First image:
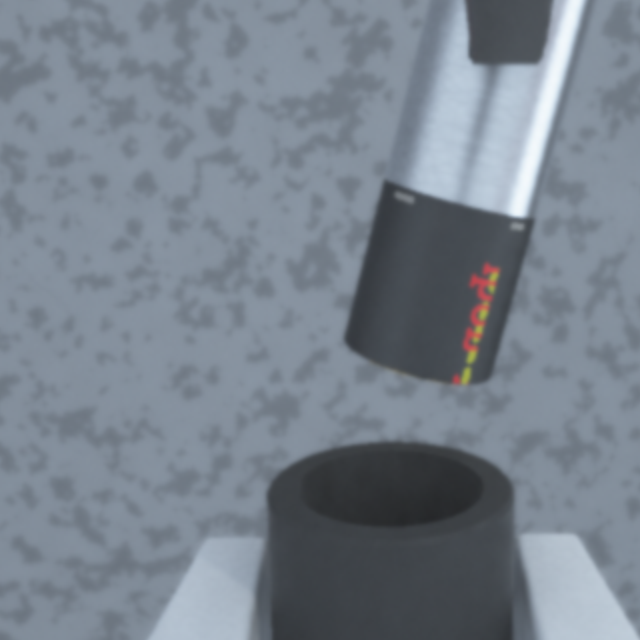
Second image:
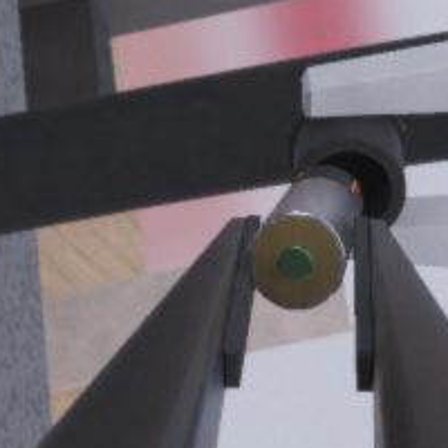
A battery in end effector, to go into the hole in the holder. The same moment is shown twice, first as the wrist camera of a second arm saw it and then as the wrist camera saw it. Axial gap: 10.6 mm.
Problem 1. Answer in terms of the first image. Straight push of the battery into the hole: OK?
Not yet. Swing the battery's back end 15 degrees left and 4 degrees to the near side, pivoting on its tip. Shift the battery 2 mm left and 4 mm to the near side. Then slide it straight in.
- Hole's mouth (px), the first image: (390, 485)
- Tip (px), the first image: (416, 360)
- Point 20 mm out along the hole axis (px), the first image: (388, 274)
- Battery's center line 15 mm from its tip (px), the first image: (457, 205)
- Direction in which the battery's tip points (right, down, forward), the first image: [-0.25, 0.95, 0.19]
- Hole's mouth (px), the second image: (348, 191)
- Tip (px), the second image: (325, 202)
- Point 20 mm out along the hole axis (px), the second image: (349, 237)
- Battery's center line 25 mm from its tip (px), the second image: (312, 228)
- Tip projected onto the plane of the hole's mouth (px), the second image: (325, 180)
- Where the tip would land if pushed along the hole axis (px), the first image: (416, 466)

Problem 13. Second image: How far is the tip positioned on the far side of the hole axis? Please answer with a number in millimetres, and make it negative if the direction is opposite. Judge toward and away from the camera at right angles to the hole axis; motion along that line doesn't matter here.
-2

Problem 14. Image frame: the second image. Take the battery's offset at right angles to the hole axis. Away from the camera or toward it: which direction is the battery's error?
Toward the camera.
